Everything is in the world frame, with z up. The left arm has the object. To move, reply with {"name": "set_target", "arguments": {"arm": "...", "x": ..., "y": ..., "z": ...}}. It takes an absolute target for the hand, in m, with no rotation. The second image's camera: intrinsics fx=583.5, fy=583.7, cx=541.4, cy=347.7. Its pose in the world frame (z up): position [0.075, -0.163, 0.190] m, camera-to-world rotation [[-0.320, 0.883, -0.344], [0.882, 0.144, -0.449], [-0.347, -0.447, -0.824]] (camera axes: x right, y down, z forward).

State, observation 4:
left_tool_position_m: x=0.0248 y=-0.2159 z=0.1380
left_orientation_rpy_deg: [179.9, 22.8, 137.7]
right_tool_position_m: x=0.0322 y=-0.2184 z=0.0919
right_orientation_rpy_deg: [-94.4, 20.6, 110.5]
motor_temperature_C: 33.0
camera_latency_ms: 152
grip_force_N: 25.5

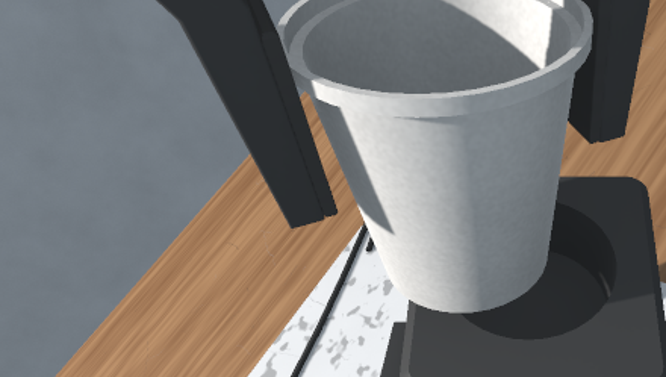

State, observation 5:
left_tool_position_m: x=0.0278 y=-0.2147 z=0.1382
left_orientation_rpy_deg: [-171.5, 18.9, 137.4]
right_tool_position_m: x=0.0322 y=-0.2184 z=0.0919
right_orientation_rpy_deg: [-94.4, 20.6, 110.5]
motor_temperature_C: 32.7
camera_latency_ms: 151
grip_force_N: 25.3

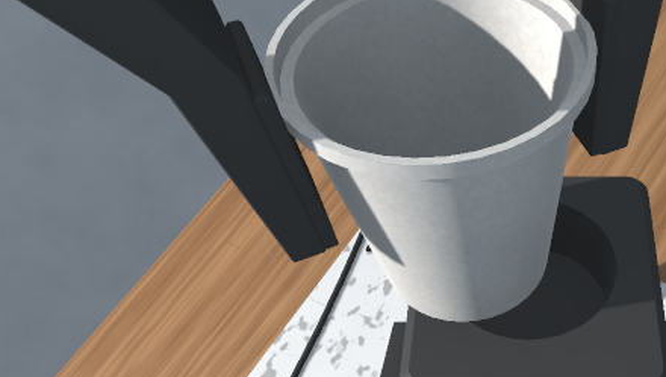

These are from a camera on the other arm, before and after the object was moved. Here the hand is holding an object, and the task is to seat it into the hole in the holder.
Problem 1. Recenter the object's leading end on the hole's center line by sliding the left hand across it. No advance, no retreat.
{"name": "set_target", "arguments": {"arm": "left", "x": 0.0242, "y": -0.2056, "z": 0.1345}}

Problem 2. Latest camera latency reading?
151 ms

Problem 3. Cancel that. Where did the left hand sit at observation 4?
x=0.0248 y=-0.2159 z=0.1380
